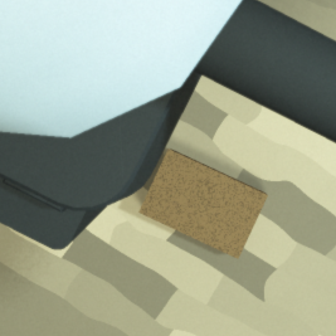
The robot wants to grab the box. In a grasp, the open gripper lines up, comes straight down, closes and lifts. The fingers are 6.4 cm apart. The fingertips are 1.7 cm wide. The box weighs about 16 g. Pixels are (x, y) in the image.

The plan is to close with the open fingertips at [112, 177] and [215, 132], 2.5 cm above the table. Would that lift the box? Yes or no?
No
